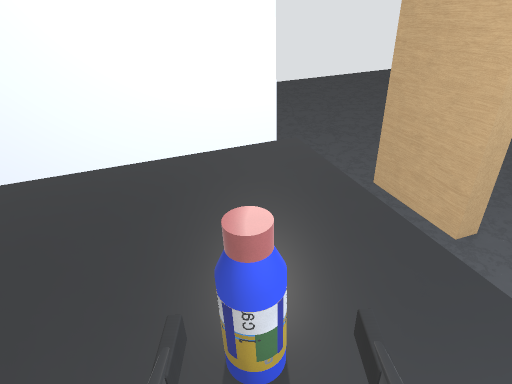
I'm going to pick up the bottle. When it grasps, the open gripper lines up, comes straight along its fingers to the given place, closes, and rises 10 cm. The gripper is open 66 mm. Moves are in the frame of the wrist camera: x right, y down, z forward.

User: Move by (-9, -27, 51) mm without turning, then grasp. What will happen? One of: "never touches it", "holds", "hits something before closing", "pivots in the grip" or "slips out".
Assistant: holds
